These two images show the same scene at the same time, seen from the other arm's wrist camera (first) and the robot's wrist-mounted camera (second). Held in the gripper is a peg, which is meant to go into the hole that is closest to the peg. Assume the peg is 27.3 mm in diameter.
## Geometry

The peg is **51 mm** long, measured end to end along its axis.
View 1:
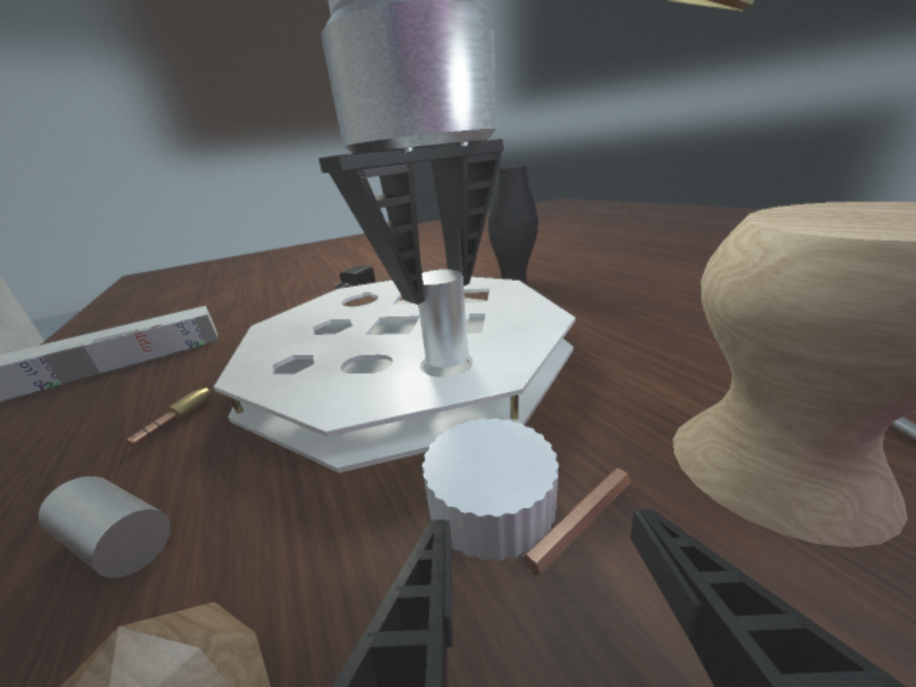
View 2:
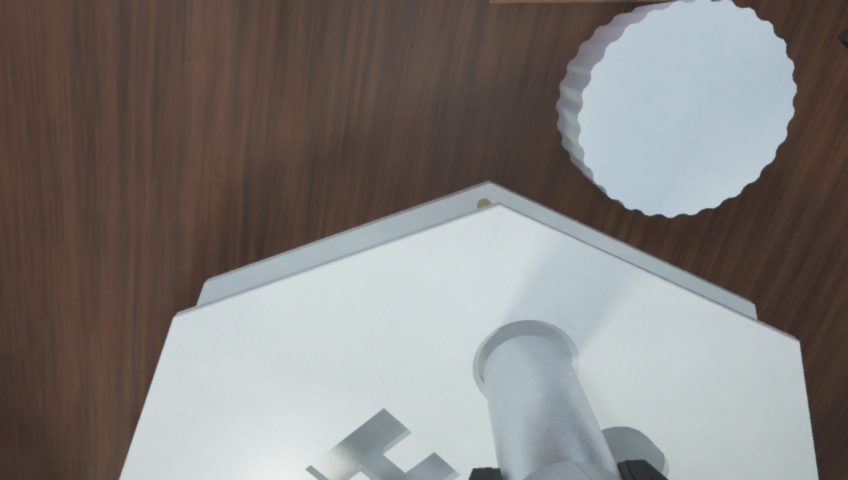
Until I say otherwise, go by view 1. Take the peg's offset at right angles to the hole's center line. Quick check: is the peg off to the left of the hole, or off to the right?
It's off to the right.
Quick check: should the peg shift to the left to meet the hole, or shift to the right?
It should shift to the left.
